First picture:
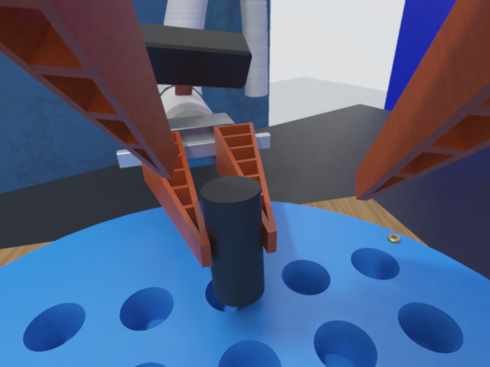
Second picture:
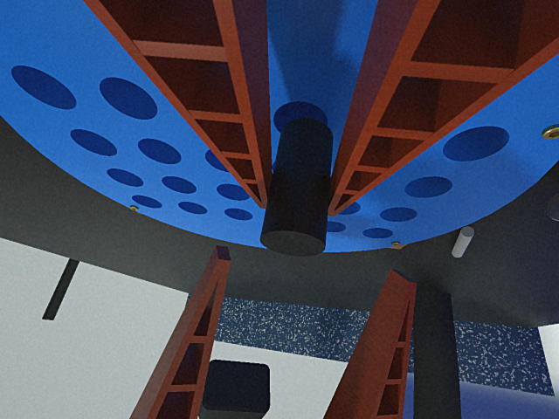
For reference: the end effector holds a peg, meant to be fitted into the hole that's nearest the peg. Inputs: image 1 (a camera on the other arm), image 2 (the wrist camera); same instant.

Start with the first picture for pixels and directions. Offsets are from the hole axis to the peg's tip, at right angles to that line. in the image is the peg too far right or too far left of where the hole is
too far right
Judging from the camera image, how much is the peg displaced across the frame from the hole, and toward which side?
3.9 mm toward the right
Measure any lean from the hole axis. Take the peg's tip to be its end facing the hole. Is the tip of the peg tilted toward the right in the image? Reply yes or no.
yes
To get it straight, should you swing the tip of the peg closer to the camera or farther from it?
farther
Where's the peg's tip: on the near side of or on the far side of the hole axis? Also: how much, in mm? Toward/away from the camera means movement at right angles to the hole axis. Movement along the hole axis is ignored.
near side, 2.7 mm
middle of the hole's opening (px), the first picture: (230, 291)
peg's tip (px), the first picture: (239, 287)
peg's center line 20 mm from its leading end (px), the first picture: (235, 249)
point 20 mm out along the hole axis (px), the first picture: (228, 256)
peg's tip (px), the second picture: (306, 138)
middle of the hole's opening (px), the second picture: (300, 122)
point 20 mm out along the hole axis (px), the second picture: (294, 163)
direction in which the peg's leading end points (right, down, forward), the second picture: [0.15, -0.87, 0.47]
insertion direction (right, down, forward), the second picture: [0.13, -0.90, 0.42]
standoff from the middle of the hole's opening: 5.0 mm
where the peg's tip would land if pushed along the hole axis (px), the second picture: (307, 129)
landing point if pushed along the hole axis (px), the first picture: (239, 295)
